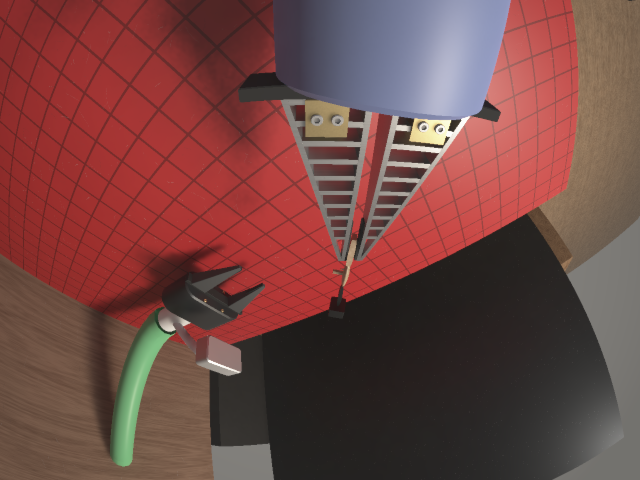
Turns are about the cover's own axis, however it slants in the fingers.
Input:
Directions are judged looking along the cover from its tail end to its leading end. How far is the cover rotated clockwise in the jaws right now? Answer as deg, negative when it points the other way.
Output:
12
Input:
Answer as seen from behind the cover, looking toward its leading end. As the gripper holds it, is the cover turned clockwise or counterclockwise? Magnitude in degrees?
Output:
clockwise, 12°
